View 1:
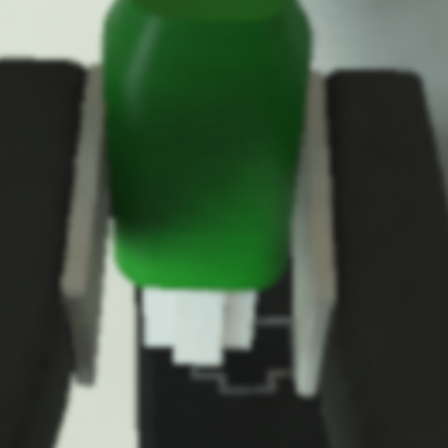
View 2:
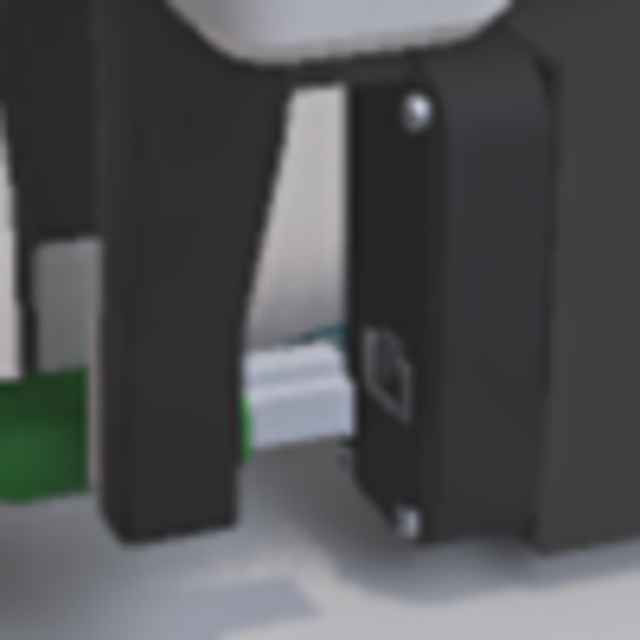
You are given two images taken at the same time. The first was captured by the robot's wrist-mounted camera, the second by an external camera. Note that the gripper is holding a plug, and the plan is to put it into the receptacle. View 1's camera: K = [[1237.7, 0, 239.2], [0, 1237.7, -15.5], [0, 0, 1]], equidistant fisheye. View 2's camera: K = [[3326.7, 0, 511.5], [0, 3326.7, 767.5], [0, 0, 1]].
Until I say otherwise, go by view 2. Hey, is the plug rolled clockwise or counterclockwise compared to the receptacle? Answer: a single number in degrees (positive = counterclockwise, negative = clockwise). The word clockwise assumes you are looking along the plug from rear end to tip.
-4
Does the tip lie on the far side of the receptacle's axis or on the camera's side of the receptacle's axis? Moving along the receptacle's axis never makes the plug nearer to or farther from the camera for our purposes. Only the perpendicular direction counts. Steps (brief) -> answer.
View 2: tip at (335, 387), receptacle at (389, 376)
View 1: tip at (198, 323), receptacle at (244, 347)
Let g be the gap along the axis, d the offset away from view 2's camera, and s the offset downward in view 2
s ≈ 0.3 mm
In view 2 it looks 7.1 mm out along the axis: 0.93 g + 0.37 d = 7.1
In view 1 it looks -5.5 mm across the axis (right is positive): 0.82 d - 0.57 s = -5.5
Solving: g = 10.2 mm, d = -6.5 mm
Answer: Camera's side
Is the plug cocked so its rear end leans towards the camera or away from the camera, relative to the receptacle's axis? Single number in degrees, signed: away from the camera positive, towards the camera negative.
0
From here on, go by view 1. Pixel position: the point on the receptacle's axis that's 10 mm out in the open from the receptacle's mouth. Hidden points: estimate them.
(248, 303)
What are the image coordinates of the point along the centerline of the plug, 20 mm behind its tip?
(201, 217)
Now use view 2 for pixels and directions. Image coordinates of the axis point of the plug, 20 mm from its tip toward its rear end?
(191, 411)
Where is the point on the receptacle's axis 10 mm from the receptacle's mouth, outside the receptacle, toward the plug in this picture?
(319, 388)
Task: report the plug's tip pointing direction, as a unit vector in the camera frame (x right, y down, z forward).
[0.90, -0.20, 0.38]
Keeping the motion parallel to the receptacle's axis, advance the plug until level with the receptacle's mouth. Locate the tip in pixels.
(407, 375)
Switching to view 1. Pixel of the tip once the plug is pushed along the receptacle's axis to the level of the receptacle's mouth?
(196, 367)
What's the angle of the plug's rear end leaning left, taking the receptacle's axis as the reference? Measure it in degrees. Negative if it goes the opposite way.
0
